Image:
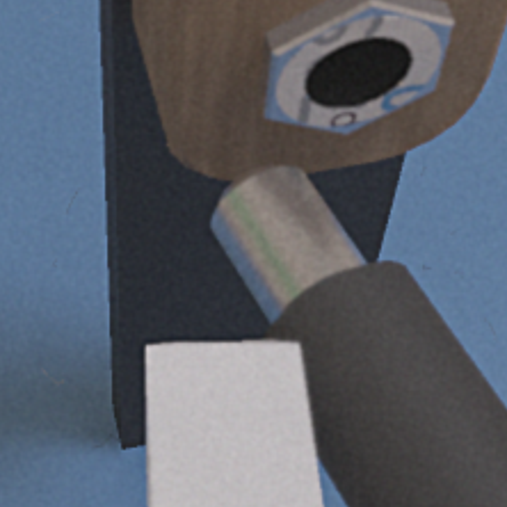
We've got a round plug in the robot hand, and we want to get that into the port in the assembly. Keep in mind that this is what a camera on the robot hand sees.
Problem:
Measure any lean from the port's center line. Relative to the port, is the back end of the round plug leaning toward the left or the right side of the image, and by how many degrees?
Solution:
Toward the right side, 13 degrees

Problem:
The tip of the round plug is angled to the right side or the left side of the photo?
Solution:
It is angled to the left side.

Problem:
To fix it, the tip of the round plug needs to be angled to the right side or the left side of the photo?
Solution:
It needs to be angled to the right side.

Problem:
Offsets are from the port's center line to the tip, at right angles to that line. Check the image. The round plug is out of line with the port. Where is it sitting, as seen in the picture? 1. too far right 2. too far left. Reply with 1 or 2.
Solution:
2
